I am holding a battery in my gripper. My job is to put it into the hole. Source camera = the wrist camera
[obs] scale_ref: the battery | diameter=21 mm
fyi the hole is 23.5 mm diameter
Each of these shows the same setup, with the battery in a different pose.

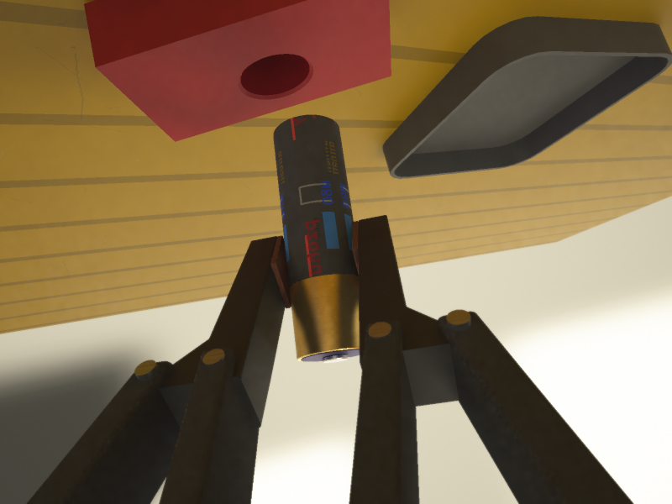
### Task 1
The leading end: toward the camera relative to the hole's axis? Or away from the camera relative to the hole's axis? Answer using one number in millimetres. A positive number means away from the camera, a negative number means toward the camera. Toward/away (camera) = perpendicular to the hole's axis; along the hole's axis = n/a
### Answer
-5
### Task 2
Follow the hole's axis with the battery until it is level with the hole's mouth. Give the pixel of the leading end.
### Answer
[288, 66]

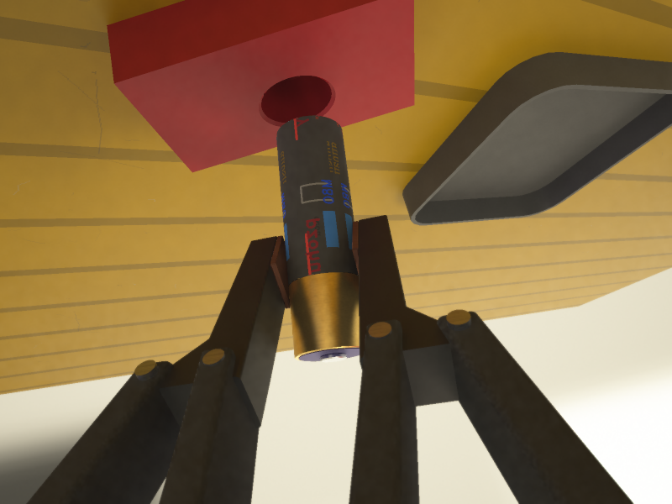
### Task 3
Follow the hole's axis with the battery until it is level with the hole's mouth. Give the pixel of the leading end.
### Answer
[300, 102]

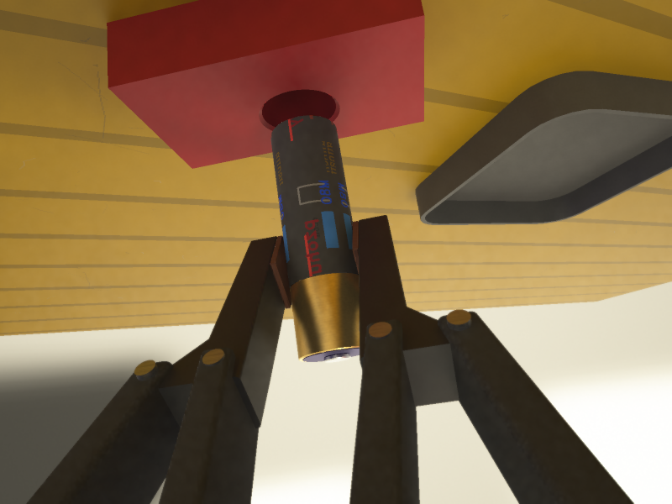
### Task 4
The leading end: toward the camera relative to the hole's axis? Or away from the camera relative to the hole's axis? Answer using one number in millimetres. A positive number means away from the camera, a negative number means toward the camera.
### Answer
2
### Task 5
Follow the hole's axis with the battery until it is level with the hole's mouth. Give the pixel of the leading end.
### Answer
[301, 117]

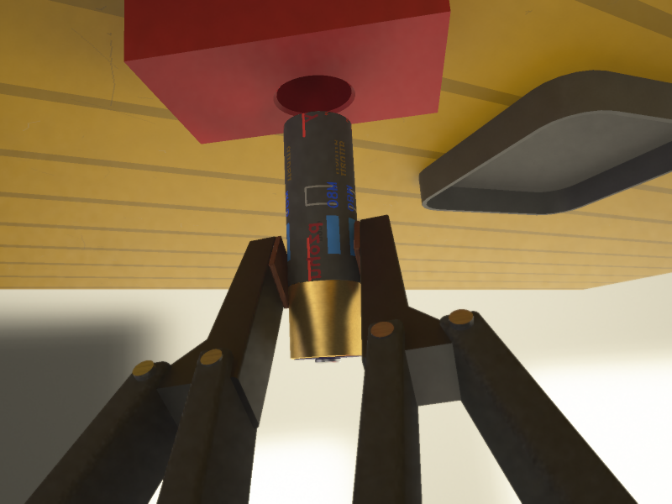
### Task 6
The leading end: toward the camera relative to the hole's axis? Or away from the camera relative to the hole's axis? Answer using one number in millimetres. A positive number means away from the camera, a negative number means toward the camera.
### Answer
0
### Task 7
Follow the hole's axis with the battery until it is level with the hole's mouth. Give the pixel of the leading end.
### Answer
[315, 98]

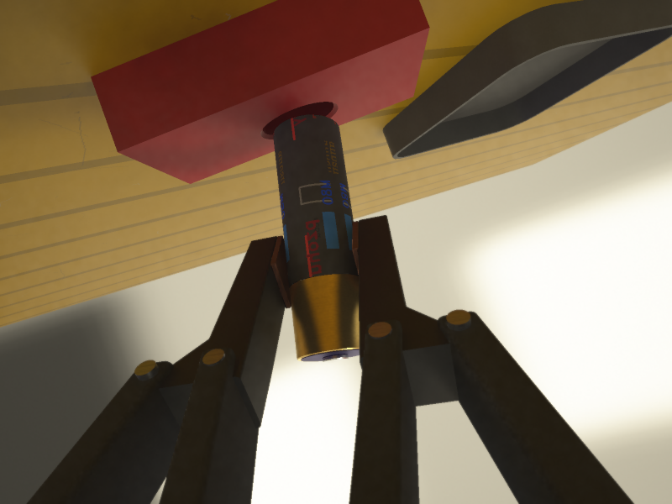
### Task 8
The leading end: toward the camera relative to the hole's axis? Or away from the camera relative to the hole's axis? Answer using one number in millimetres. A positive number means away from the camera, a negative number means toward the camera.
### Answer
2
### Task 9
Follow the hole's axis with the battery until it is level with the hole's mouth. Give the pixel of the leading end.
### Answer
[302, 122]

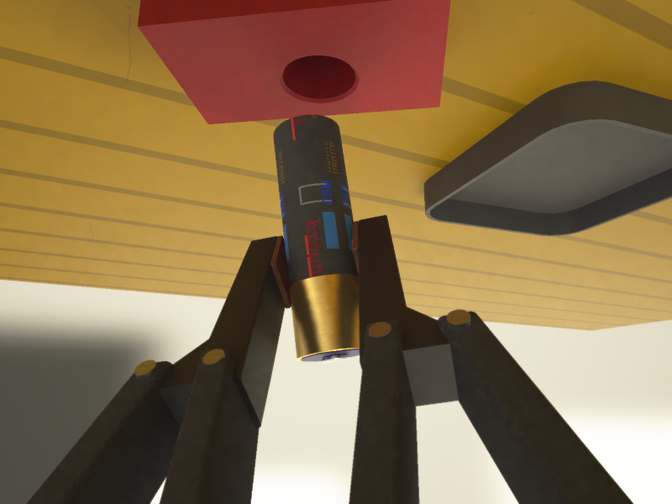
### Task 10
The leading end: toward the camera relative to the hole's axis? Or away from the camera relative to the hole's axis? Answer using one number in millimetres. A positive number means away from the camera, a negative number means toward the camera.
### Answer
1
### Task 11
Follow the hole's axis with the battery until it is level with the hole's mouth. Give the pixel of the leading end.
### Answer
[307, 83]
